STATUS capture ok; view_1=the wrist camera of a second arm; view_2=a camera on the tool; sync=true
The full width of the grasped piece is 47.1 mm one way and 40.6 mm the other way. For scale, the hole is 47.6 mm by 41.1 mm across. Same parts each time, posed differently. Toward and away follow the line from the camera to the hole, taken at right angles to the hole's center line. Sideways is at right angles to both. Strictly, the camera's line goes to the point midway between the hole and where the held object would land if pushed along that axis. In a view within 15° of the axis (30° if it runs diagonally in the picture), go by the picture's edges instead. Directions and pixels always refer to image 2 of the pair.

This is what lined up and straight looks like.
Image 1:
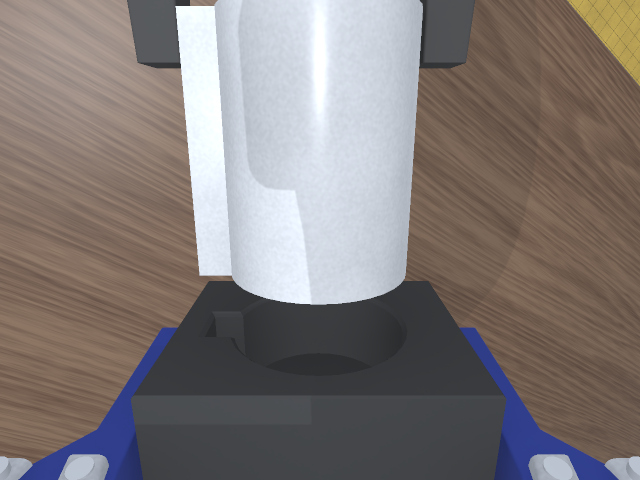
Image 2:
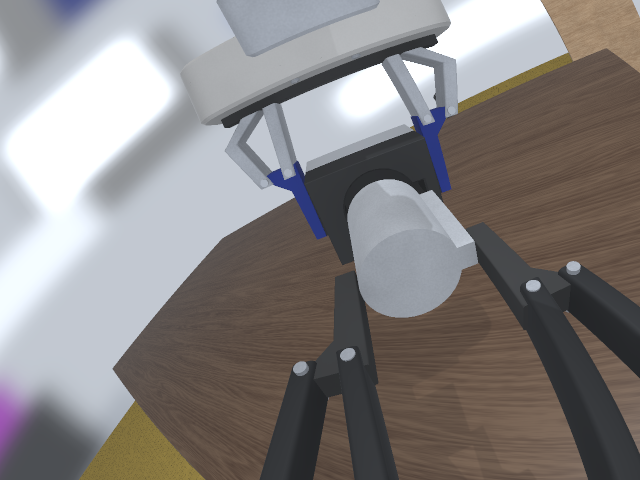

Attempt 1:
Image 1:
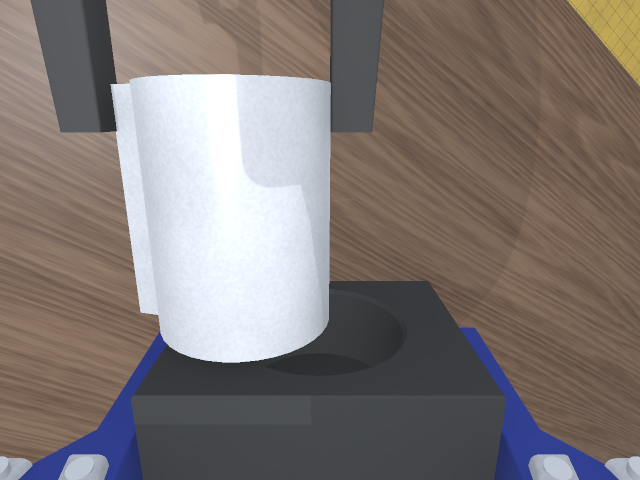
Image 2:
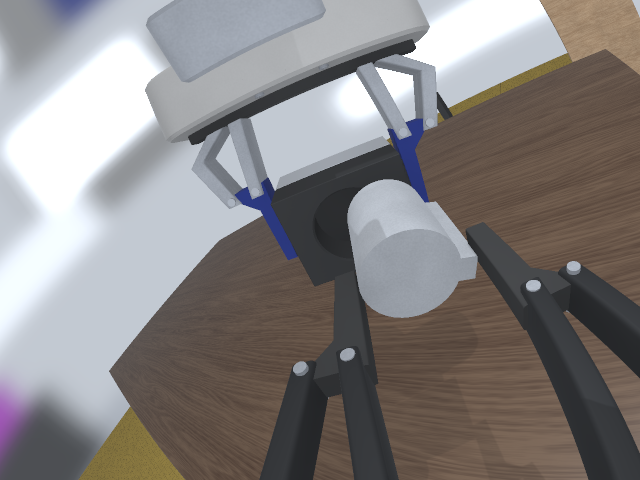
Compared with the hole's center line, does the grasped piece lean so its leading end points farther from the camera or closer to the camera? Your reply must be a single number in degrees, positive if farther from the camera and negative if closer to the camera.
0
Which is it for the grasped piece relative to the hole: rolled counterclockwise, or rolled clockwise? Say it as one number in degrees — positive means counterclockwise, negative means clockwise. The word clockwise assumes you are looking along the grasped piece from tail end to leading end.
-15
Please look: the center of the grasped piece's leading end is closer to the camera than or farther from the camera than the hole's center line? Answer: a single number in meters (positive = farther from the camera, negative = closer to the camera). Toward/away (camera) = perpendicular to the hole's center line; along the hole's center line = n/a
0.000
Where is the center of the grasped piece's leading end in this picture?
(386, 216)
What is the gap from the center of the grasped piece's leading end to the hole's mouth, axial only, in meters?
0.002 m

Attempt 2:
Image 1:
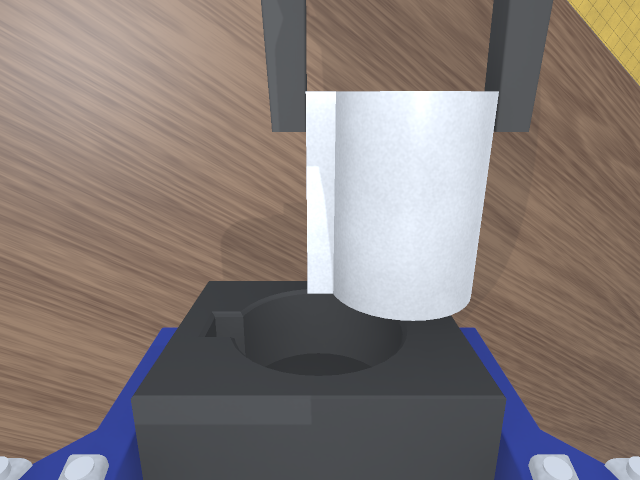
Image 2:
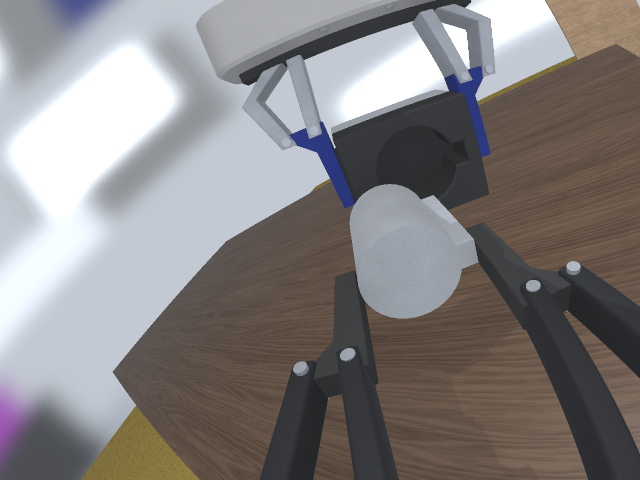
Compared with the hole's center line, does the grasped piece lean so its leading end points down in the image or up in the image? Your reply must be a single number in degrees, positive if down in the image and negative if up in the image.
2
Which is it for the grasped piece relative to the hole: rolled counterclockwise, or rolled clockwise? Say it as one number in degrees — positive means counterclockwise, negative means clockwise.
0
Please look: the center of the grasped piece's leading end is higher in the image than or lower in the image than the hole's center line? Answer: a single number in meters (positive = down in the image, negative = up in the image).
0.029
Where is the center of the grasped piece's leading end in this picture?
(388, 221)
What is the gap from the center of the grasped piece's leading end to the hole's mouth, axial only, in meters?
0.001 m

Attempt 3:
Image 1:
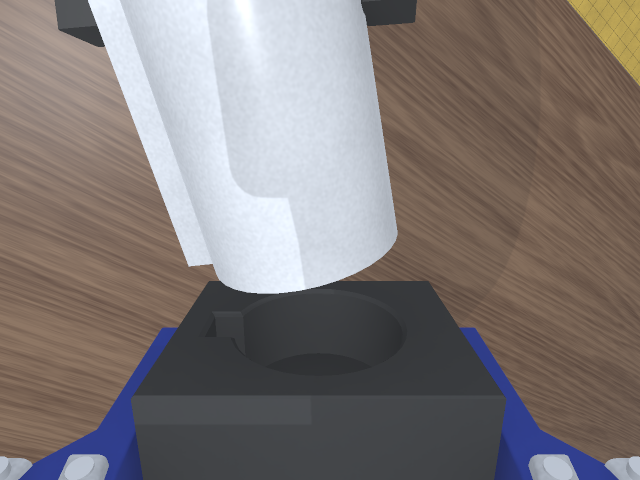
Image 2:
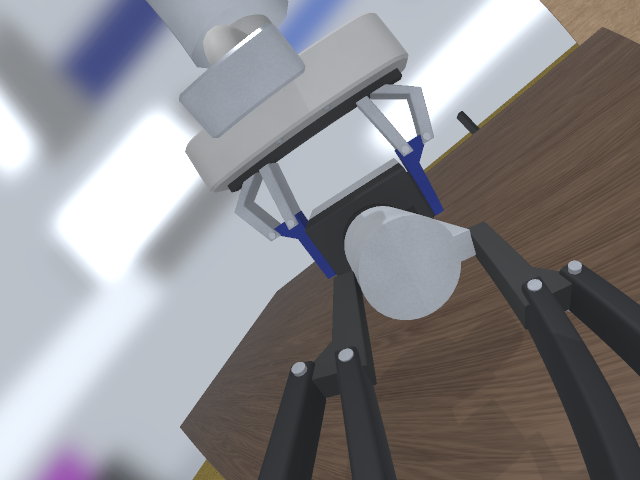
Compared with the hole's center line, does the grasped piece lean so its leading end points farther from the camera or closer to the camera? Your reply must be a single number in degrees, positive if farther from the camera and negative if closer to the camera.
10
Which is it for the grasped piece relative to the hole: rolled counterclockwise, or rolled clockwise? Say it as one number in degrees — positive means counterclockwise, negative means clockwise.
-12
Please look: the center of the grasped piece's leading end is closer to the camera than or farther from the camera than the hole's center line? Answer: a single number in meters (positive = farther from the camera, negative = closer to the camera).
-0.005
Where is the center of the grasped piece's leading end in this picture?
(382, 244)
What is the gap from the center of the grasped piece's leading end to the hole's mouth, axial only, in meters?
0.022 m
